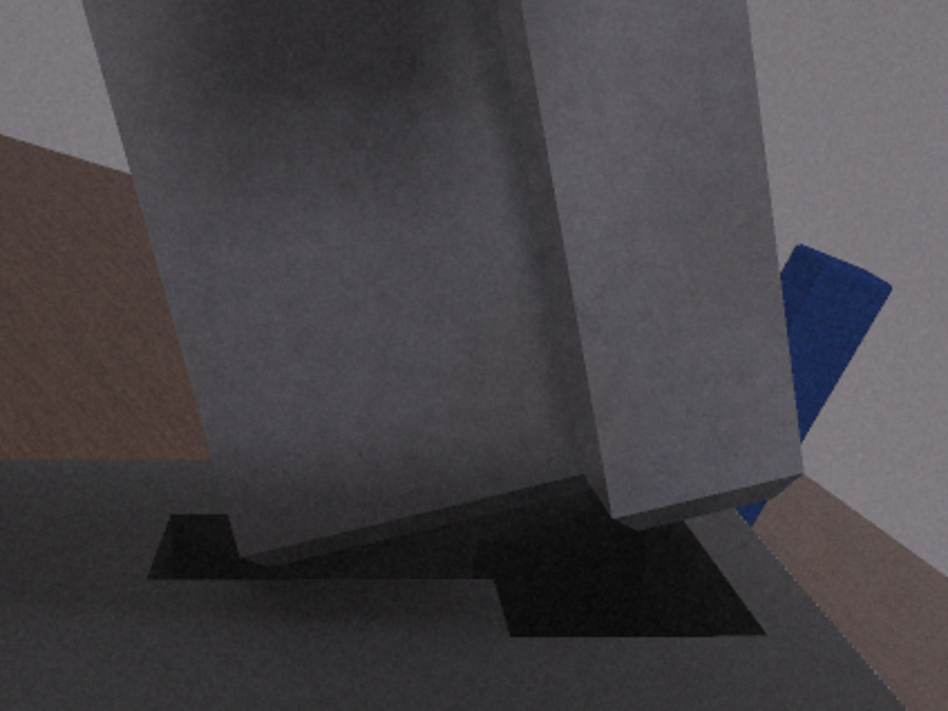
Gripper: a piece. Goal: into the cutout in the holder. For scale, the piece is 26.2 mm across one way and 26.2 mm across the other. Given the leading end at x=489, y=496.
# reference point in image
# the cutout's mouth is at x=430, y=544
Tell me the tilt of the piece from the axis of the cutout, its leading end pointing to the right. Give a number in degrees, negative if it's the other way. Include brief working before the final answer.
Leading end at x=489, y=496
20 mm back along its center line: x=405, y=93
If it were straight, that would be at x=506, y=79
The difference has a component of 100.5 px to the left
At about 21.12 px/mm, that's 100.5 / 21.12 = 4.8 mm
Its back end leans asin(4.8 / 20) = 14° that way, so its leading end points to the right
So: 14

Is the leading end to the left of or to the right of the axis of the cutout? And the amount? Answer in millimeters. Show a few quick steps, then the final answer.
Leading end at x=489, y=496, cutout at x=430, y=544
Gap along the axis ≈ 3.0 mm
Pushed straight in, it lands at x=487, y=551
Its miss has a component of 57.6 px to the right
Scale that way ≈ 18.5 px/mm
Offset = 57.6 / 18.5 = 3.1 mm
So: right, 3.1 mm

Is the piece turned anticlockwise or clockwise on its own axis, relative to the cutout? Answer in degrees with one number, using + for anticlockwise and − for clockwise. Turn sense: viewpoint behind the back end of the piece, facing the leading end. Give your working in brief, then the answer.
Across its leading end, its midline runs from x=272, y=549 to x=713, y=441
Matched to the cutout, that would run from x=272, y=548 to x=713, y=442
So it's rolled about 1° anticlockwise
So: 1
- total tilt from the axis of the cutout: 14°
